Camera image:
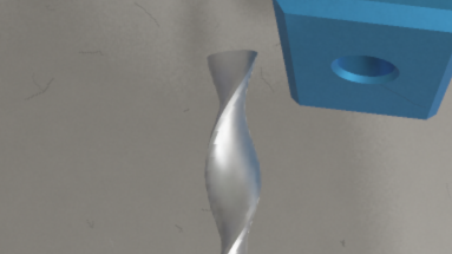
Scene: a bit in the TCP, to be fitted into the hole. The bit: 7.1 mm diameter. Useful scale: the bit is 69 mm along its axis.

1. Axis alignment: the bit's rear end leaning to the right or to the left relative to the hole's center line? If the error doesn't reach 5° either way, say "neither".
right
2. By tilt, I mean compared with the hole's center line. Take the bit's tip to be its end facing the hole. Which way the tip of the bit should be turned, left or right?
It should be turned to the right.
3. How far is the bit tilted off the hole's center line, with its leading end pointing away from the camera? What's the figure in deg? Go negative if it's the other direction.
-0.9
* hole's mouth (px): [365, 70]
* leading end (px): [232, 55]
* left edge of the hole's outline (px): [336, 65]
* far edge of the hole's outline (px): [361, 80]
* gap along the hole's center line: 0.5 mm
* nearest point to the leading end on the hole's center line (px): [364, 74]
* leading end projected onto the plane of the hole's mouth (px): [232, 51]
